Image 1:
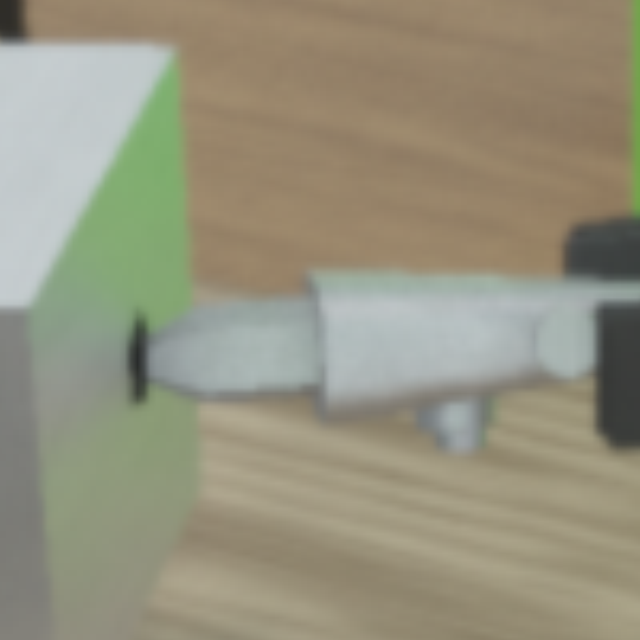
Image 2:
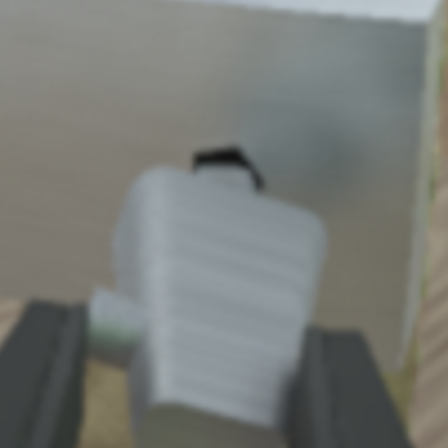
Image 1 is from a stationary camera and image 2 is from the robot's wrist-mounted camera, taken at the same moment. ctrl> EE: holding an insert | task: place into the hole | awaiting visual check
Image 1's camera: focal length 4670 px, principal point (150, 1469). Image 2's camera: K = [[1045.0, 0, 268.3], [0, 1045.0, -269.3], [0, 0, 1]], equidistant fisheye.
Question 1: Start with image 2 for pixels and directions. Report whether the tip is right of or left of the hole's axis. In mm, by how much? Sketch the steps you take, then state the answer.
Tip at (223, 181), hole at (224, 179)
Gap along the axis ≈ 1.0 mm
Pushed straight in, it lands at (224, 179)
Its miss has a component of 0.0 px left
Scale that way ≈ 6.03 px/mm
Offset = 0.0 / 6.03 = 0.0 mm
Answer: 0.0 mm
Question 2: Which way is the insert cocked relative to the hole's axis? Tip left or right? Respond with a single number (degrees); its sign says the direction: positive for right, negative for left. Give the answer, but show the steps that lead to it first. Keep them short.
Tip at (223, 181)
50 mm back along its center line: (213, 350)
If it were straight, that would be at (94, 329)
The difference has a component of 114.3 px right
At about 8.23 px/mm, that's 114.3 / 8.23 = 13.9 mm
Its tail end leans asin(13.9 / 50) = 16° that way, so its tip points left
Answer: -16
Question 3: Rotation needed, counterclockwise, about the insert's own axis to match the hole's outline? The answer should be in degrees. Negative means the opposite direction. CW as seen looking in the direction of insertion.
18
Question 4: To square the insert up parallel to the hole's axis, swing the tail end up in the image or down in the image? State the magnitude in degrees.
1° up
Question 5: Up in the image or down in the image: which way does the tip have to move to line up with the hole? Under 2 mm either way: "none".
none
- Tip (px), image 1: (146, 360)
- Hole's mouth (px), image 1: (139, 360)
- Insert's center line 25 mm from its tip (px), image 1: (340, 346)
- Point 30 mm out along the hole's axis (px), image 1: (369, 368)
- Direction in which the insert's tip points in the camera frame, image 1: [-1.00, 0.08, -0.02]
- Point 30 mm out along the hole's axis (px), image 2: (158, 258)
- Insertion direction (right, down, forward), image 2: [0.26, 0.04, 0.97]
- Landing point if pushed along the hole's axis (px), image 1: (139, 360)
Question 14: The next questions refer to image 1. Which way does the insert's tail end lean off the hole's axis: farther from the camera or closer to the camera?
Farther
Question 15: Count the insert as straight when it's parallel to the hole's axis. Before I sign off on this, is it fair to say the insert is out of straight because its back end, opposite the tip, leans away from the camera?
Yes
